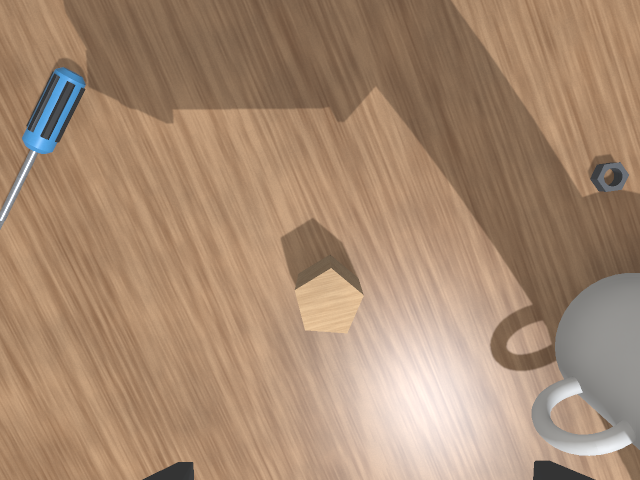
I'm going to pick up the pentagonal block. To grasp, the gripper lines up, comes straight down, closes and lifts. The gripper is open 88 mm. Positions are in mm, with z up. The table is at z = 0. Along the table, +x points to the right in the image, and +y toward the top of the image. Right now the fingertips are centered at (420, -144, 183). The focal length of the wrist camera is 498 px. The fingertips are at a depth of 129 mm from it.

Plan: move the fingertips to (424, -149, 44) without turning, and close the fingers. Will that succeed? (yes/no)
no

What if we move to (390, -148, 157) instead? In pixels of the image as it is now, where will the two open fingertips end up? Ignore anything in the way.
(121, 432) and (401, 431)

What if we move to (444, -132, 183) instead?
(286, 431) and (631, 430)

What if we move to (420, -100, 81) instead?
(248, 243) and (444, 242)

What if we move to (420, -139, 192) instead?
(184, 475) and (549, 474)

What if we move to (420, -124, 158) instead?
(212, 360) and (503, 359)

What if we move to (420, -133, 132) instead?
(229, 356) and (475, 355)
